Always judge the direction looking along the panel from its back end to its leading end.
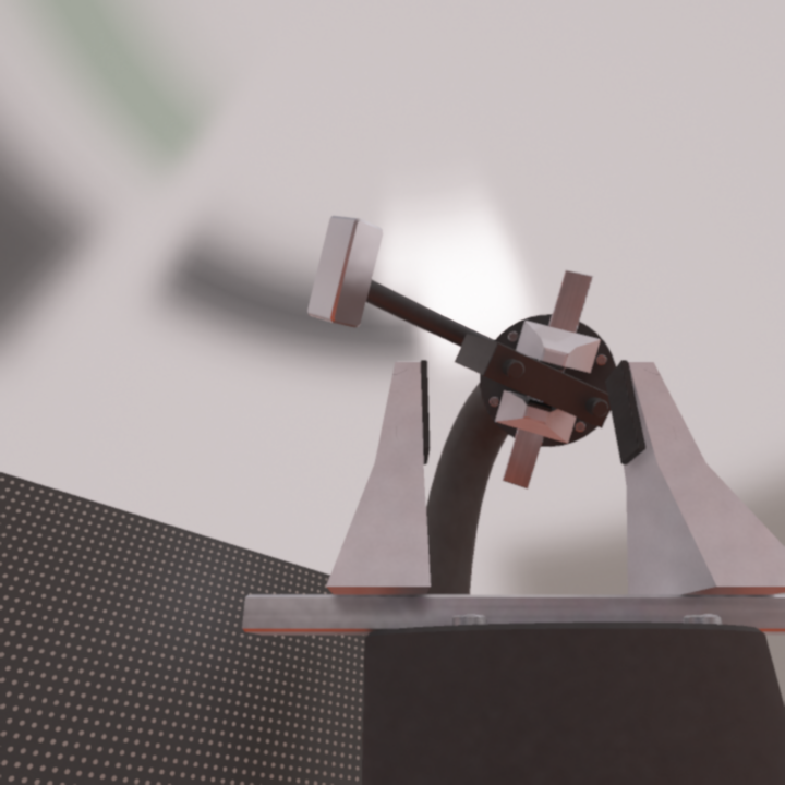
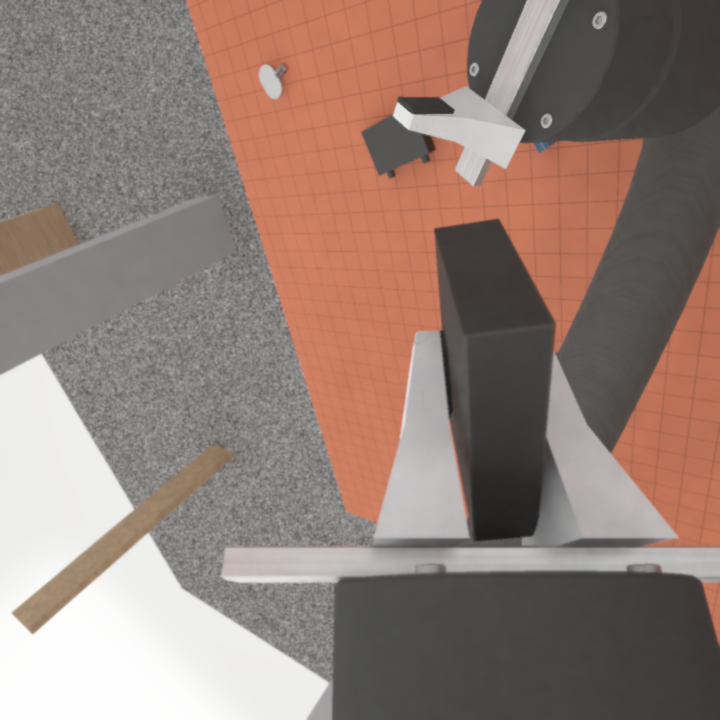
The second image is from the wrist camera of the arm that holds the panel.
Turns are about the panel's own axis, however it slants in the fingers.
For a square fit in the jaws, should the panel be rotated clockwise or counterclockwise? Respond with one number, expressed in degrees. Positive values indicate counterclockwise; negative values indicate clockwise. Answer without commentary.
-9.3

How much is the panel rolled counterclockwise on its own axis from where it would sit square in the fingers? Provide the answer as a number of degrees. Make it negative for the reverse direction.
9.3

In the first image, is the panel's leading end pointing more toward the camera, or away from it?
toward
